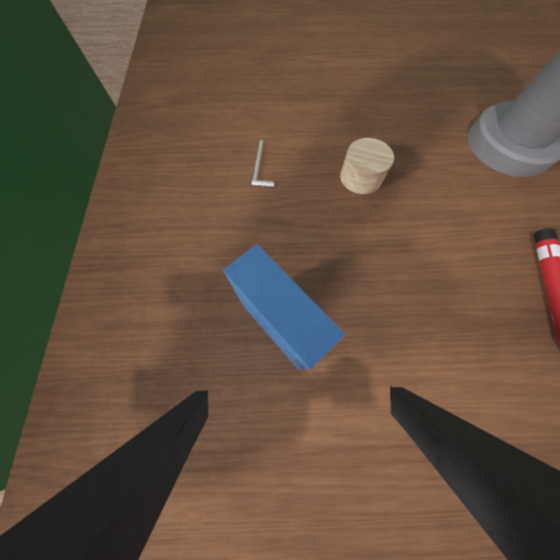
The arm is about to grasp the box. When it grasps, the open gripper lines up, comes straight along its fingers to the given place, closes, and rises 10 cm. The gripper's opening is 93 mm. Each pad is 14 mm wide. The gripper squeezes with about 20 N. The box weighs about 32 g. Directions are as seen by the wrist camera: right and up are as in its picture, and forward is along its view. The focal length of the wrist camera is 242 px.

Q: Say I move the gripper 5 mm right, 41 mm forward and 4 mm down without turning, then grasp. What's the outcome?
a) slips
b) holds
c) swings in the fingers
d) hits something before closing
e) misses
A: a

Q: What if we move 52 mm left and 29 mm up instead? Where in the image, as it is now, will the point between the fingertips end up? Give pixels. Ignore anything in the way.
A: [196, 344]

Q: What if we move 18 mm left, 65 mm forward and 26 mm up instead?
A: [269, 326]

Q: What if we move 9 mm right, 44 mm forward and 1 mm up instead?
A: [306, 367]

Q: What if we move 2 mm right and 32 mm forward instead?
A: [298, 376]

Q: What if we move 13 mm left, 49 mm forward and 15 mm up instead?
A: [276, 346]

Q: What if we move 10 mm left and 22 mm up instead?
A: [279, 358]

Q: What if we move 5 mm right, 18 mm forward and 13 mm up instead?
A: [305, 363]
